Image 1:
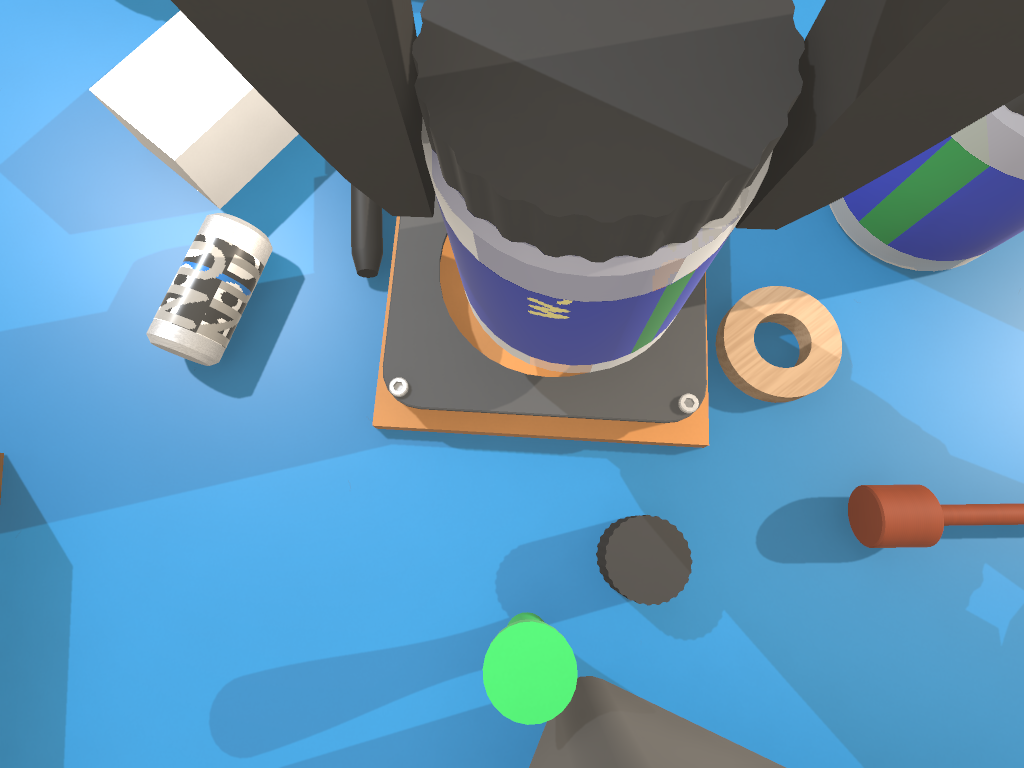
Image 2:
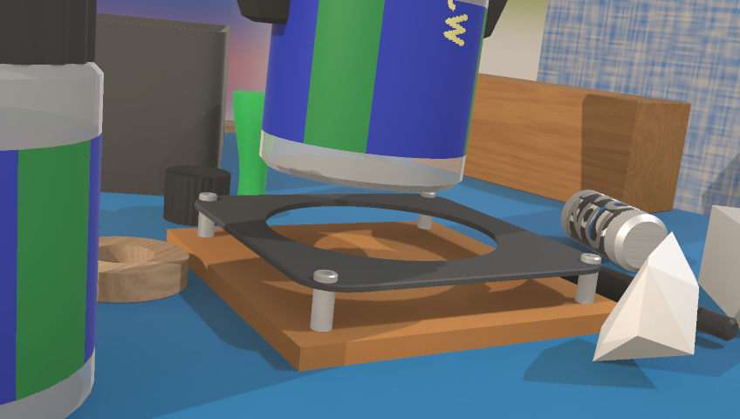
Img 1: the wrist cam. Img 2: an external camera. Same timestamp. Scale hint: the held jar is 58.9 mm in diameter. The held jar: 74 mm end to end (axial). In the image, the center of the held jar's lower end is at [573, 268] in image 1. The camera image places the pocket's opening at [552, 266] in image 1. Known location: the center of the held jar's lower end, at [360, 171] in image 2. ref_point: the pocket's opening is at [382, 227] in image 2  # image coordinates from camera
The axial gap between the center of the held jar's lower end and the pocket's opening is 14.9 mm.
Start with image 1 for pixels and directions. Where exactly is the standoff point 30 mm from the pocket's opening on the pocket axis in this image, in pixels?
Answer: [560, 213]
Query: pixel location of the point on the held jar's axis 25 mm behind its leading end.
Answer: [580, 220]
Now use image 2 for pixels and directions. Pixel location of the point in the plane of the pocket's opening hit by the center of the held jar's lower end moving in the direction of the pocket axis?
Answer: [355, 221]
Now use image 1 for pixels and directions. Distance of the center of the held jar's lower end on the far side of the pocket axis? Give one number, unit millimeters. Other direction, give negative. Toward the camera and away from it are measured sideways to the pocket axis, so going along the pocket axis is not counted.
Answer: -7
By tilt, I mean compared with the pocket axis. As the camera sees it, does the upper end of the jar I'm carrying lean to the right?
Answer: No
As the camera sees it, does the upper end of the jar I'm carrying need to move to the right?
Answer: Yes
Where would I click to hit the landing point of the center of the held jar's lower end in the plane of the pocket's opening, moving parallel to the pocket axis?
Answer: [568, 290]
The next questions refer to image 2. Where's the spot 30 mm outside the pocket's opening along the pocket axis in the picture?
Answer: [393, 124]
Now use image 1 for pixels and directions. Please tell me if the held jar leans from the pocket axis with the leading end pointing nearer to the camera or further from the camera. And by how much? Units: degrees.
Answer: 0 degrees
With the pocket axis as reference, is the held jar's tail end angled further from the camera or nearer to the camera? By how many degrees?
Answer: 0 degrees
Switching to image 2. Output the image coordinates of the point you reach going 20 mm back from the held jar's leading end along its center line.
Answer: [368, 103]
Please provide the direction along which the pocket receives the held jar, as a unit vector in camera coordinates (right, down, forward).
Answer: [-0.10, 0.97, 0.21]
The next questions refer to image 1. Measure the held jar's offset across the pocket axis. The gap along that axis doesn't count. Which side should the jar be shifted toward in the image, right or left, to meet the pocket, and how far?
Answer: Left, 6 mm
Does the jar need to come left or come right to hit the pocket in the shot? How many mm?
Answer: Left, 6 mm
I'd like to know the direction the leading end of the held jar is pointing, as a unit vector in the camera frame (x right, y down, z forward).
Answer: [0.04, 0.23, 0.97]
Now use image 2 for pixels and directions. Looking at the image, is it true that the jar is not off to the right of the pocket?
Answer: Yes
